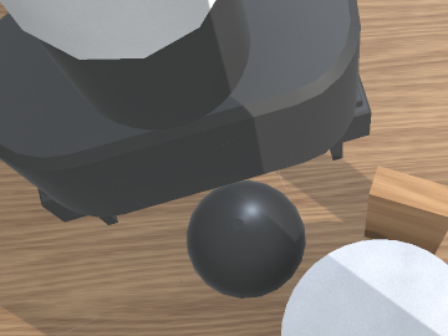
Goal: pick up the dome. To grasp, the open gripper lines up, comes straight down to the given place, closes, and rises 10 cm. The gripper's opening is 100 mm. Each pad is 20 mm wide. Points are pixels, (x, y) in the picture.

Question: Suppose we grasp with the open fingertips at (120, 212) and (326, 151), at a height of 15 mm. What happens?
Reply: It slips out as the fingers close.
